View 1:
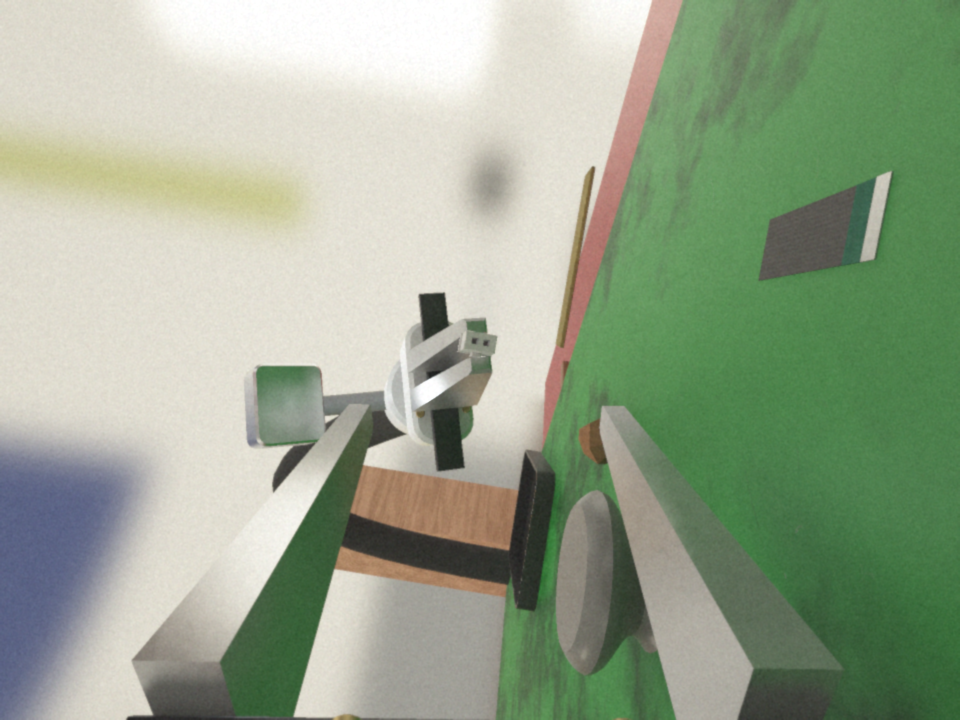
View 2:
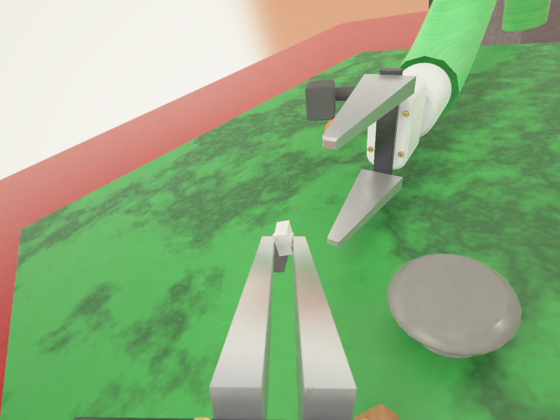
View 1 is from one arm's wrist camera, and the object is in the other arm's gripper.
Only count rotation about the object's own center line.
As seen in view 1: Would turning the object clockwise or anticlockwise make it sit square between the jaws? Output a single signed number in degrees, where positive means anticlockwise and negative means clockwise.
15

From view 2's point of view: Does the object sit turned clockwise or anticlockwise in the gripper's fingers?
anticlockwise

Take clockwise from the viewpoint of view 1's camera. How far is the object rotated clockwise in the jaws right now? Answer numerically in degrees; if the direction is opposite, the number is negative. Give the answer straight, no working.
15
